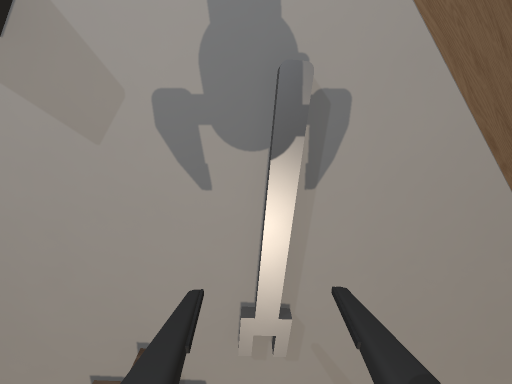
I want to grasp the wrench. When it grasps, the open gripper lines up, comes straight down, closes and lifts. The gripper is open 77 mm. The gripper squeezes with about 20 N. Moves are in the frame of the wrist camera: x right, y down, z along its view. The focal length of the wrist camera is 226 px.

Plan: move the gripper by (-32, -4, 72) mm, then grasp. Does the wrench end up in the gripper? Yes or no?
No
